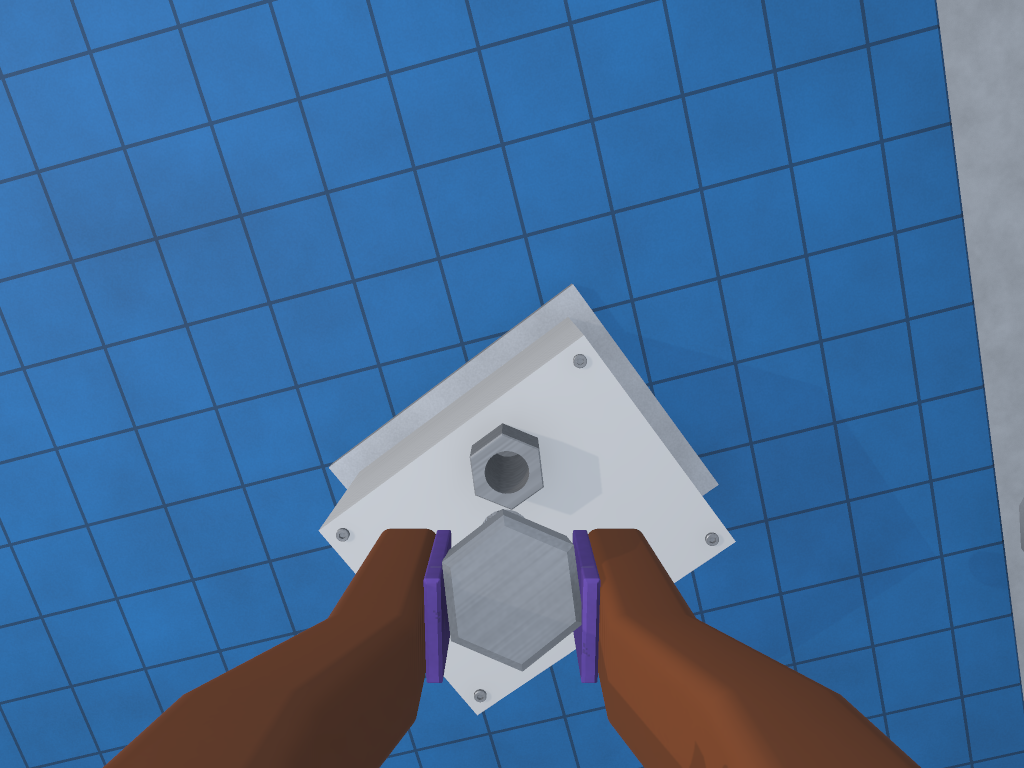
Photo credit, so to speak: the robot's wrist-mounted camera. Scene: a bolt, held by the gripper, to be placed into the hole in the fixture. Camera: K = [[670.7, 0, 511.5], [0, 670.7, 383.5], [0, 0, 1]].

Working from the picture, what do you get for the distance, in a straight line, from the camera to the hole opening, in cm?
19.6 cm
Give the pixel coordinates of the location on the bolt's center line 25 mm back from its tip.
(507, 551)
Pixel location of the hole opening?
(506, 472)
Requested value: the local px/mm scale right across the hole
3.4
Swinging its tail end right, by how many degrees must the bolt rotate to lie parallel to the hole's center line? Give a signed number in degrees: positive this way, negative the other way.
-1
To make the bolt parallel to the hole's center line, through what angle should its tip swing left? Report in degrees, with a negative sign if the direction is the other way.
-1
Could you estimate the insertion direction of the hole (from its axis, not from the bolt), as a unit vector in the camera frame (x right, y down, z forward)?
[0.00, -0.19, 0.98]
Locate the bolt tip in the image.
(505, 534)
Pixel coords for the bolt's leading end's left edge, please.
(480, 534)
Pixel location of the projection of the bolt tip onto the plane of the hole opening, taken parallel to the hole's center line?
(506, 476)
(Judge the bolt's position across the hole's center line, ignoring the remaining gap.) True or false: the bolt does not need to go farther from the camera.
True
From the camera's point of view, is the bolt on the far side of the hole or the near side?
The far side
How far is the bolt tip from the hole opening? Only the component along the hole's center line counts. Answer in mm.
40.8 mm
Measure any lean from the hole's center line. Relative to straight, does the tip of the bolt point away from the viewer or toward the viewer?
away
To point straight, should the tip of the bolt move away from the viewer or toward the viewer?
toward
